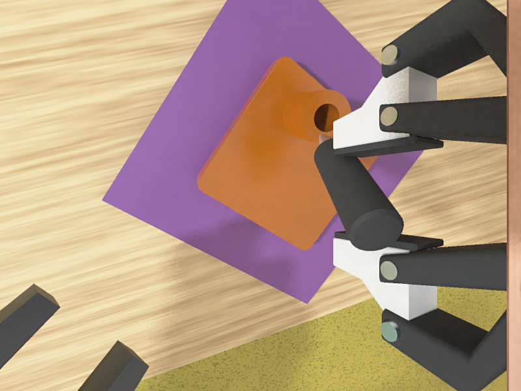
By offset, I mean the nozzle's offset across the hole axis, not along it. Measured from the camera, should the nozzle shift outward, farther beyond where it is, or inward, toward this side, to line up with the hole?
Outward
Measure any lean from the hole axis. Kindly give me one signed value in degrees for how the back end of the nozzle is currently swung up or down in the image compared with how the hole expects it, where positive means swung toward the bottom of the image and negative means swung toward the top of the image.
+17°
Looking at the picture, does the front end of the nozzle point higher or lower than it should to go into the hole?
higher
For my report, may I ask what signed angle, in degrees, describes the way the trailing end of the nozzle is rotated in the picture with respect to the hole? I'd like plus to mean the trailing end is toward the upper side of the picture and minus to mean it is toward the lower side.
-17°
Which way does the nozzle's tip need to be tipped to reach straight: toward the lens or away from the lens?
Toward the lens, by 7°.
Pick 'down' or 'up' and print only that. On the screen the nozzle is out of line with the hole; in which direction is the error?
down
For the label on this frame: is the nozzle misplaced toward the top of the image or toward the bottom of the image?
Bottom
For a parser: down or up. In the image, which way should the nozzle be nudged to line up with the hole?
up
